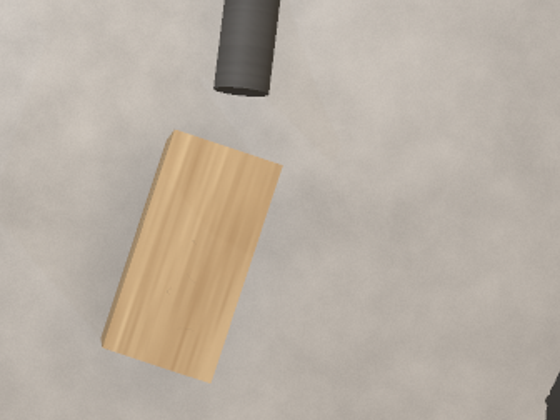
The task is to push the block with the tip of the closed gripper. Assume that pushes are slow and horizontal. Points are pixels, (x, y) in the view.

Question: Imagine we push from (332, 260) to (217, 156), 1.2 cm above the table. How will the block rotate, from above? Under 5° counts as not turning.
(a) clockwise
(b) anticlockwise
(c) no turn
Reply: b
